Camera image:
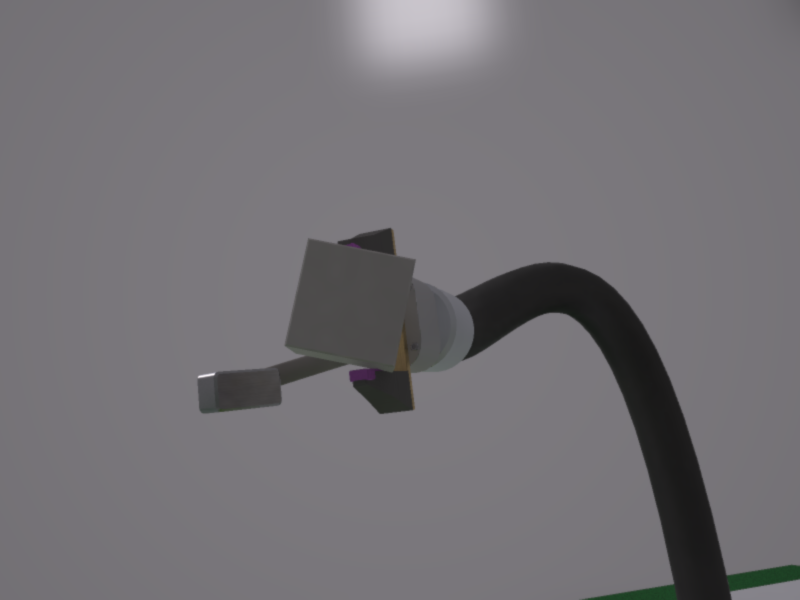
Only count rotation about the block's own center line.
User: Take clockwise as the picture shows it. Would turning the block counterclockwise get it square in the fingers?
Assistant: yes

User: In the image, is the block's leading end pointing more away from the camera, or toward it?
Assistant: toward

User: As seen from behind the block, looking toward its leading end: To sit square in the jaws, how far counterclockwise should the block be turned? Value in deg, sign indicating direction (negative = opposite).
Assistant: -18
